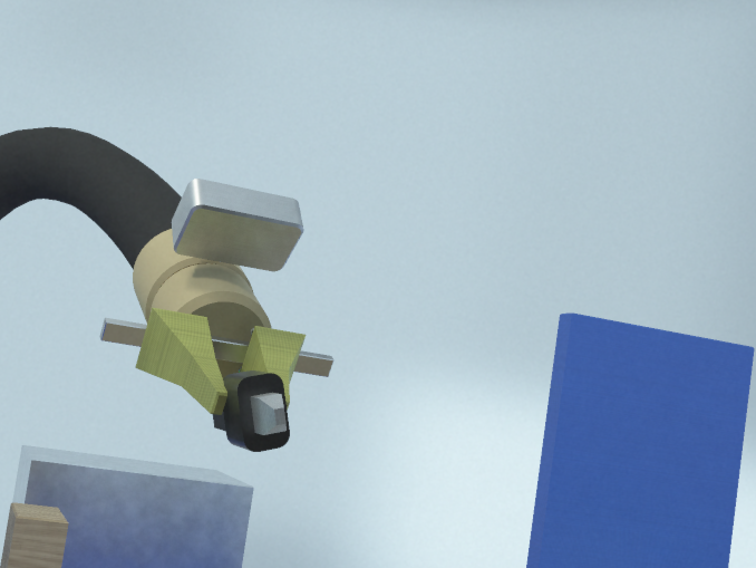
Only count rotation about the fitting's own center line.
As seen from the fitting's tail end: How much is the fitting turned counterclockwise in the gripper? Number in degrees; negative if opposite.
-18
